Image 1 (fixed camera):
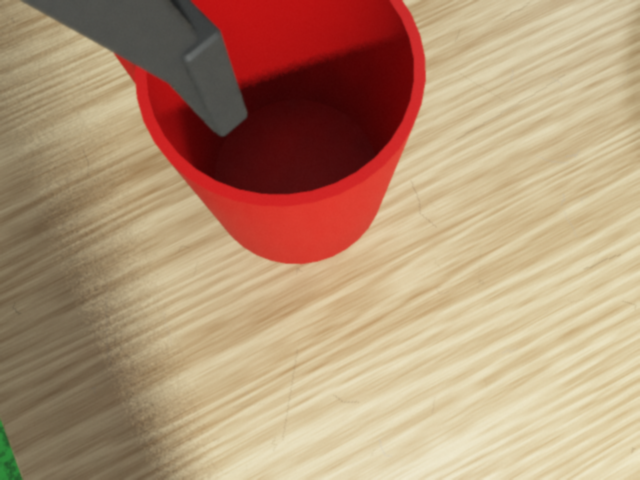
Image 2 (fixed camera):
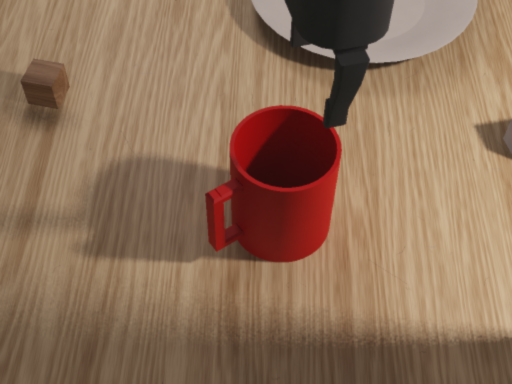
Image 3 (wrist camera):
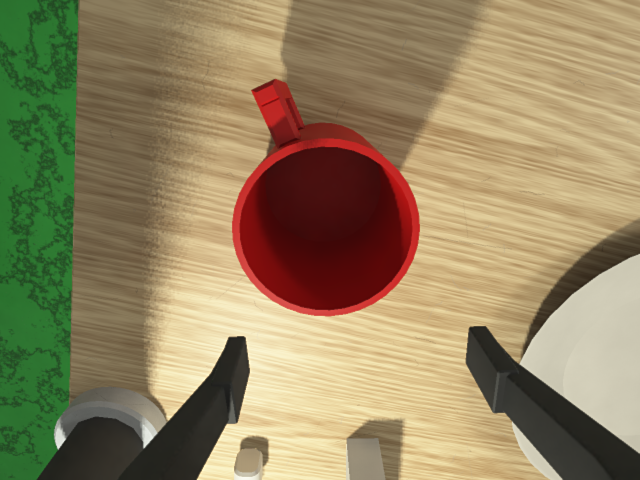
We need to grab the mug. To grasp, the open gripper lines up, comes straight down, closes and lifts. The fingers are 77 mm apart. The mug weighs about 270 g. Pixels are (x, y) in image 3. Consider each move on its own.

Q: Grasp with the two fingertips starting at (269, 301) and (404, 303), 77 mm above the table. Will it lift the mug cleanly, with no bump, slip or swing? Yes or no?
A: No

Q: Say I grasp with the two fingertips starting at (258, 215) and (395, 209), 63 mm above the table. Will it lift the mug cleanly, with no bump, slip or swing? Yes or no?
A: No

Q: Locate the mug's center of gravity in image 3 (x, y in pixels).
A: (320, 193)

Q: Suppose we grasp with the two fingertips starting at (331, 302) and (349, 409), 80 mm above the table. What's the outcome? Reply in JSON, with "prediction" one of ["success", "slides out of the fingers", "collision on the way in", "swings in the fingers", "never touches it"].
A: {"prediction": "collision on the way in"}
